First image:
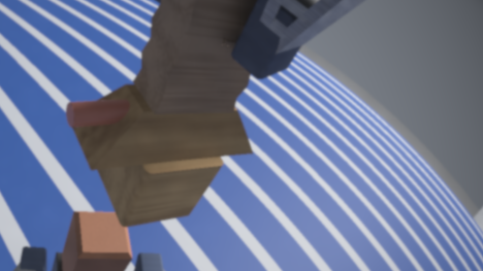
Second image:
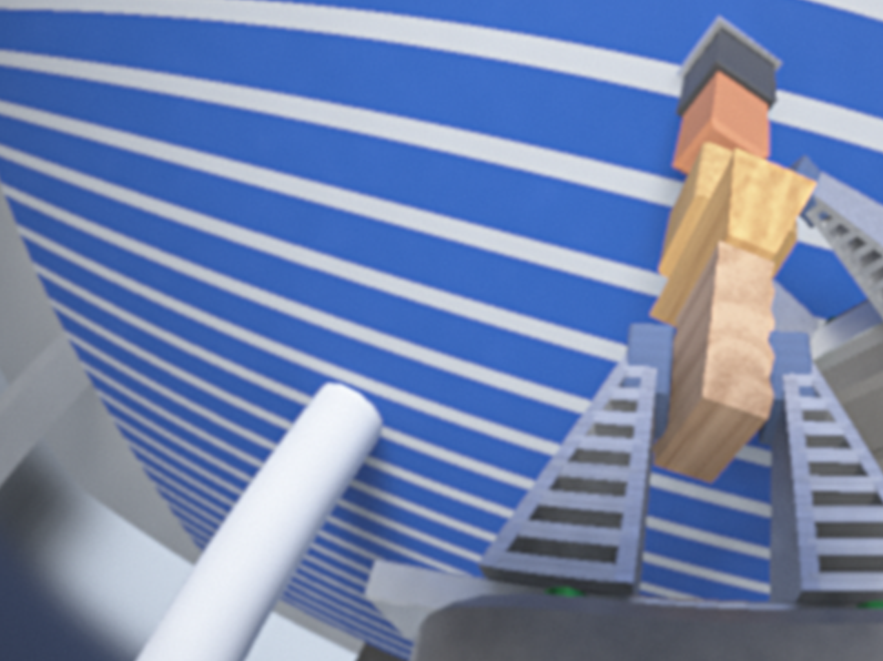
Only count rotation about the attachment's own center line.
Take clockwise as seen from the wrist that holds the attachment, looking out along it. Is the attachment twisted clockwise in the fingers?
Yes
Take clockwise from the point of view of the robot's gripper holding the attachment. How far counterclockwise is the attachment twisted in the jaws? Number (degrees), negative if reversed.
-20
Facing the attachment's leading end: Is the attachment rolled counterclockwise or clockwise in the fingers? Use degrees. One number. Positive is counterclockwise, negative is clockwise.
+20
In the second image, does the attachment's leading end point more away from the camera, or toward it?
Away
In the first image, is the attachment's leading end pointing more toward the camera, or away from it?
Away
